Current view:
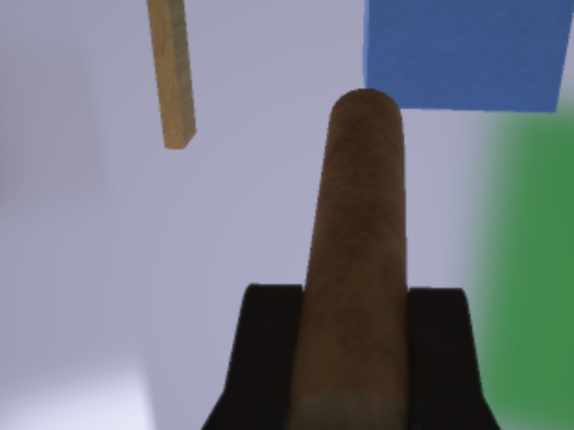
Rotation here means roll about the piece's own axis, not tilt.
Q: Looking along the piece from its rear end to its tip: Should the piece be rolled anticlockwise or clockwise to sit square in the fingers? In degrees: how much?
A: 8° clockwise

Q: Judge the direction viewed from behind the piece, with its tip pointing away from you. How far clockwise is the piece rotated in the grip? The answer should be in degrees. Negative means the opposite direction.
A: -8

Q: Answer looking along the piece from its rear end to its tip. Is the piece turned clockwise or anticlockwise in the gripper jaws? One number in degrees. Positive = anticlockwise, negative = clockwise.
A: +8

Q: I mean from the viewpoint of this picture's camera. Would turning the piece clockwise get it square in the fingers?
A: yes
